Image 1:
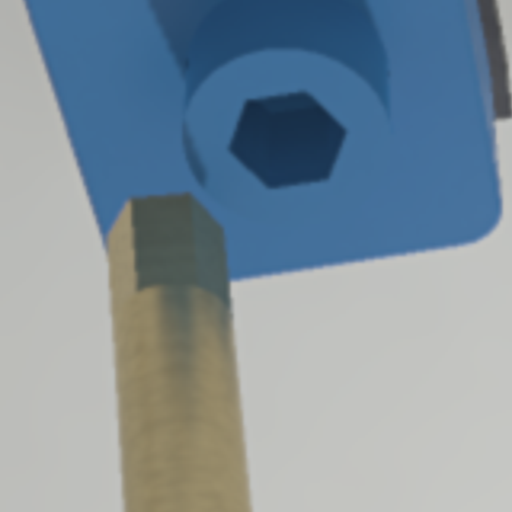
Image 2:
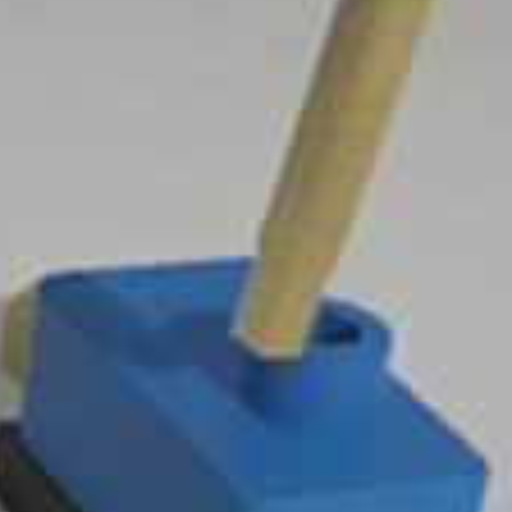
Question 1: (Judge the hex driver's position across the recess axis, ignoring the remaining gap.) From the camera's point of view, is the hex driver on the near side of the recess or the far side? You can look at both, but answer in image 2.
The near side.
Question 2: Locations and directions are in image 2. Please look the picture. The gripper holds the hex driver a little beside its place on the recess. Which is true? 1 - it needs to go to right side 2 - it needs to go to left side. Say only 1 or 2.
1
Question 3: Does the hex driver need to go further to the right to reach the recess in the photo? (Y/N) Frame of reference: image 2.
Y
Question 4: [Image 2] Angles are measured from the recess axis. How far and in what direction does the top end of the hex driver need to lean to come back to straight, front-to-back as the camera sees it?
6° away from the camera
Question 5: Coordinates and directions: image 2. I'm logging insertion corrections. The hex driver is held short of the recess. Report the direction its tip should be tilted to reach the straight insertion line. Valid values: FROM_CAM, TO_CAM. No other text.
TO_CAM
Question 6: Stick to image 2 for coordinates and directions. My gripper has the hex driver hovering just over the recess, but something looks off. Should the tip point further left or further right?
Further right.
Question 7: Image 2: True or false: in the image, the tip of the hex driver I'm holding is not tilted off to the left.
False
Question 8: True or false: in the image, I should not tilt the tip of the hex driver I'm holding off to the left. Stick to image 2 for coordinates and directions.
True
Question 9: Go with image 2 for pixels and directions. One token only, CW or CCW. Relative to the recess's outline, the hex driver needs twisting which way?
CCW
